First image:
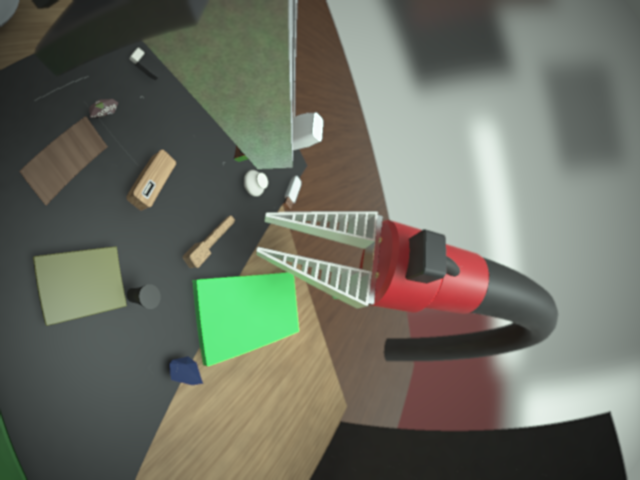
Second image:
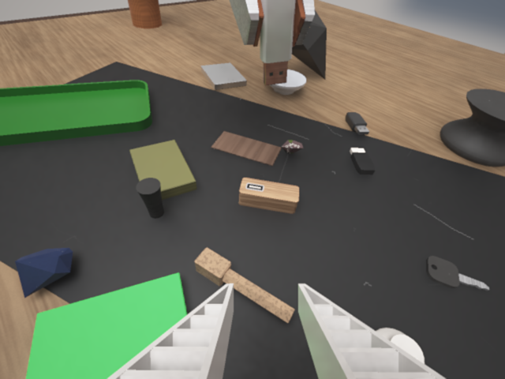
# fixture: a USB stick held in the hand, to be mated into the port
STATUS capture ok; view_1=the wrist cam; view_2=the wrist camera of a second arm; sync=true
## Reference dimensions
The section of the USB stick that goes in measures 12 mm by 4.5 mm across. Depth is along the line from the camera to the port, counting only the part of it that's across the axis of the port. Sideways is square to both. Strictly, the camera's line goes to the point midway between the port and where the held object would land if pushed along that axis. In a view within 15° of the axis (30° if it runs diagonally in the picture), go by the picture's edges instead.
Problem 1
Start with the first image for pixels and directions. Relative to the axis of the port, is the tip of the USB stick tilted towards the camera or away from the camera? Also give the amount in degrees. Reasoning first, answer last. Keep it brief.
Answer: Tip at (237, 151)
50 mm back along its center line: (314, 127)
If it were straight, that would be at (316, 120)
The difference has a component of 3.9 px towards the camera
At about 0.87 px/mm, that's 3.9 / 0.87 = 4.5 mm
Its tail end leans asin(4.5 / 50) = 5° that way, so its tip points away from the camera
So: 5° away
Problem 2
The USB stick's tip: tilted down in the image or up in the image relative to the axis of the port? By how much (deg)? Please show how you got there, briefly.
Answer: Tip at (237, 151)
50 mm back along its center line: (314, 127)
If it were straight, that would be at (316, 120)
The difference has a component of 5.6 px down in the image
At about 2.13 px/mm, that's 5.6 / 2.13 = 2.6 mm
Its tail end leans asin(2.6 / 50) = 3° that way, so its tip points up in the image
So: 3° up
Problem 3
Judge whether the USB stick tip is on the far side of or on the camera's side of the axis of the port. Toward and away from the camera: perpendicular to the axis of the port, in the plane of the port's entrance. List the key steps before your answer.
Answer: The first image: tip at (237, 151), port at (148, 189)
The second image: tip at (274, 82), port at (254, 187)
Let g be the gap along the axis, d the offset away from the first image's camera, and s the offset downward in the first image
s ≈ 3.7 mm
In the first image it looks 52.7 mm out along the axis: 0.52 g + 0.85 d - 0.01 s = 52.7
In the second image it looks 57.3 mm out along the axis: 0.69 g - 0.38 d - 0.61 s = 57.3
Solving: g = 90.1 mm, d = 6.9 mm
So: far side
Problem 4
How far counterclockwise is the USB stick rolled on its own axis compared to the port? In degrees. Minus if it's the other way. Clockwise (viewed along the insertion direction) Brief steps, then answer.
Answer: Across its tip, its midline runs from (236, 160) to (239, 141)
Matched to the port, that would run from (233, 158) to (242, 143)
So it's rolled about 21° counterclockwise
So: +21
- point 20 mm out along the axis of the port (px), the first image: (161, 181)
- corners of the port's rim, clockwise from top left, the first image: (150, 180), (154, 184), (147, 197), (142, 193)
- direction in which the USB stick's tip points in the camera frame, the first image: [-0.85, 0.03, 0.52]
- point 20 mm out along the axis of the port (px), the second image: (257, 168)
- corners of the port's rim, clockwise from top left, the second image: (247, 183), (263, 186), (262, 190), (246, 188)
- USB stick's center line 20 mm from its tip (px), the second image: (276, 41)
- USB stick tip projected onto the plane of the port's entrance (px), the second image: (259, 194)
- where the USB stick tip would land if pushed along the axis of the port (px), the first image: (157, 189)
